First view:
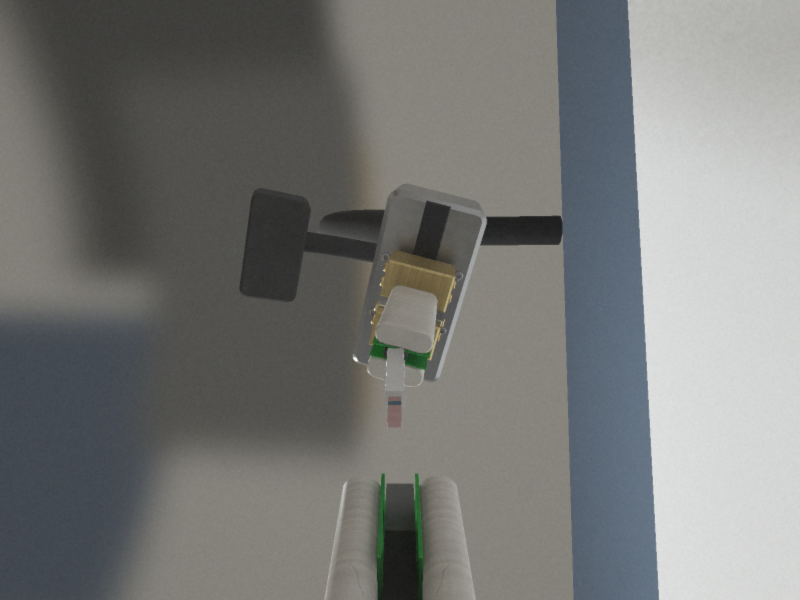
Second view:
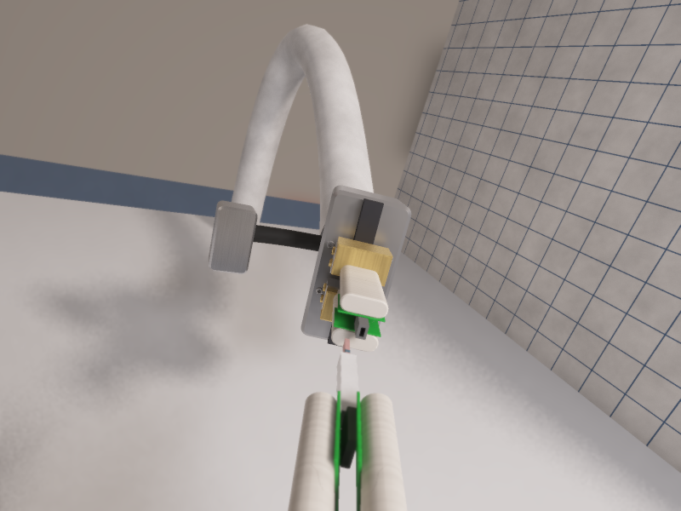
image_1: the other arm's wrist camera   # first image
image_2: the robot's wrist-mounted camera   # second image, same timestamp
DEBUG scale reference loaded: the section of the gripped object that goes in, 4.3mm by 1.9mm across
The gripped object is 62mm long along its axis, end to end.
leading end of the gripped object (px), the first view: x=394, y=424
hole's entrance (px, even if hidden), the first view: x=400, y=490
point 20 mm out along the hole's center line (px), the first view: x=400, y=443
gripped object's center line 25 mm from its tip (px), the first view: x=395, y=383
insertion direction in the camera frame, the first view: [0.00, 0.32, -0.95]
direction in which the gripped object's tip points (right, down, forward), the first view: [0.00, 0.32, -0.95]
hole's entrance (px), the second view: x=362, y=332
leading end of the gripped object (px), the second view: x=346, y=343
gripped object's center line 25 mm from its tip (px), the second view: x=346, y=376
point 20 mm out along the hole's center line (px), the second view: x=365, y=353
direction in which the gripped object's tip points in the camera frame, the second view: [0.00, -0.25, 0.97]
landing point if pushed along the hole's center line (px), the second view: x=345, y=324
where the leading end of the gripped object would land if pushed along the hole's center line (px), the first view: x=393, y=464
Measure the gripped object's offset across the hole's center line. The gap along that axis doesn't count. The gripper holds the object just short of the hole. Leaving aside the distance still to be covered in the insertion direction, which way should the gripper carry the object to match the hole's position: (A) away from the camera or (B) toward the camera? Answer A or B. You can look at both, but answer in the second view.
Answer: A
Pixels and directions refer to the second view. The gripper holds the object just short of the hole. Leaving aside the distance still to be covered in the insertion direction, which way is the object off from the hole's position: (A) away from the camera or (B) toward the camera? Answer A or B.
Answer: B
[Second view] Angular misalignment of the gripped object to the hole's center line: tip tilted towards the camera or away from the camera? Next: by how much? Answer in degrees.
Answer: 0°
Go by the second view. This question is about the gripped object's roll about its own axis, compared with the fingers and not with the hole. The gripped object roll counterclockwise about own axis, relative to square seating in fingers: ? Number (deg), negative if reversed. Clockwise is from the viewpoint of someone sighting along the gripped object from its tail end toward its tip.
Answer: -14
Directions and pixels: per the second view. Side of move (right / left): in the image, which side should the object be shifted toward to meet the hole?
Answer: Right
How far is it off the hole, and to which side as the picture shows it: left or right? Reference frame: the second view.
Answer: 7.5 mm to the left
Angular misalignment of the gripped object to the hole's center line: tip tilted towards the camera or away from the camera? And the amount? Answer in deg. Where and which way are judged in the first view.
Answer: 0°
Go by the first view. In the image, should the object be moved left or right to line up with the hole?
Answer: Right
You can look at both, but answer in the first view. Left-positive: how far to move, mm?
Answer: -1.8 mm
